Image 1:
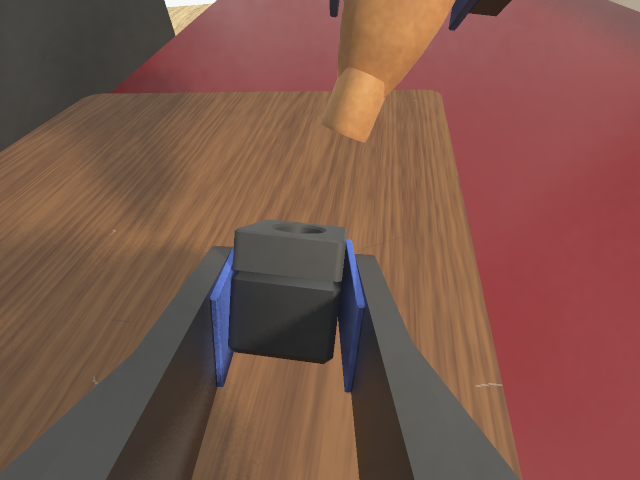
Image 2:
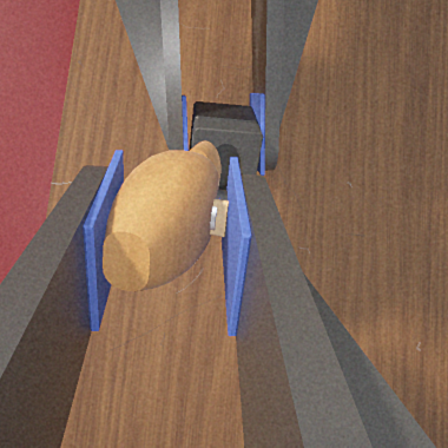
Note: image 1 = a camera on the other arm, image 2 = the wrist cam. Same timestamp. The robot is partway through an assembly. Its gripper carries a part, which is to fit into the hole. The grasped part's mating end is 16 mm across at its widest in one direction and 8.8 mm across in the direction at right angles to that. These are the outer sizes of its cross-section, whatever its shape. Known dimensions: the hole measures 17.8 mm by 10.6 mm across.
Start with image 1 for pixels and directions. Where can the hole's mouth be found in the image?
(299, 228)
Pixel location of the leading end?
(343, 133)
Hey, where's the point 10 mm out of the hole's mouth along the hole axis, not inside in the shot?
(303, 181)
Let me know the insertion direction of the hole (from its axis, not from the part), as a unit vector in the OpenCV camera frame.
[-0.10, 0.99, 0.13]
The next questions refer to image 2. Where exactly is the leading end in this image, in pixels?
(204, 171)
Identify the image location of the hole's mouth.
(223, 172)
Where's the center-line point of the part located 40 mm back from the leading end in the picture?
(143, 241)
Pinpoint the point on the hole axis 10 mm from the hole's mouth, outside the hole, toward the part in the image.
(226, 189)
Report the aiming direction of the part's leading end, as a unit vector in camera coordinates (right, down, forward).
[0.23, -0.27, 0.94]
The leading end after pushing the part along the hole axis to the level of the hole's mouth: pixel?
(202, 139)
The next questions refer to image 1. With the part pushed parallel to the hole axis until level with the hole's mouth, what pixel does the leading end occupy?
(332, 237)
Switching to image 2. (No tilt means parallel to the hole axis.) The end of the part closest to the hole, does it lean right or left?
It leans right.
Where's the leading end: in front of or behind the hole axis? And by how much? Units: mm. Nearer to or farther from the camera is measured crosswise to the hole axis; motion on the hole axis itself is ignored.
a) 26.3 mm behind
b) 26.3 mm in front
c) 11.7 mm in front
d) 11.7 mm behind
c
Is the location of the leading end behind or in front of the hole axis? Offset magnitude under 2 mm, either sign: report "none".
in front
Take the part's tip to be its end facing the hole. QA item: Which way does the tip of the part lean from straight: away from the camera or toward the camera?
The tip leans 14° away from the camera.
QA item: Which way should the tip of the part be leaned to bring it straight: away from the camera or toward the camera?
The tip should be leaned 14° toward the camera.
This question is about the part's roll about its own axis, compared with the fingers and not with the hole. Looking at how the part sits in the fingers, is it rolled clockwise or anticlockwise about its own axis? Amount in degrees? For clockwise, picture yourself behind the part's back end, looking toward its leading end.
clockwise, 1 degree
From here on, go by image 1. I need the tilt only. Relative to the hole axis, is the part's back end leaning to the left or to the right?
right
